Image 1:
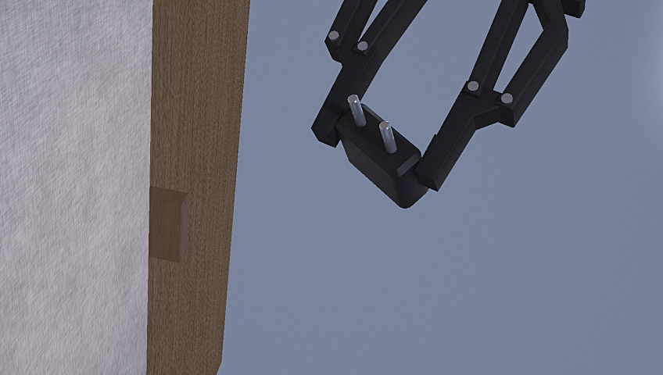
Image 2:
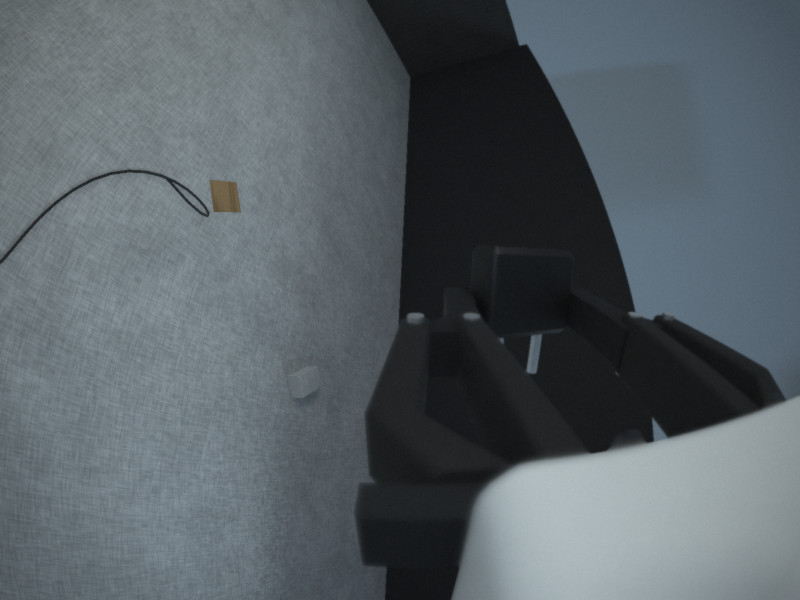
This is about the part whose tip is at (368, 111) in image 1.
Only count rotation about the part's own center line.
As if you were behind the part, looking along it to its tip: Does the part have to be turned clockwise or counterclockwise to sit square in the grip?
Clockwise
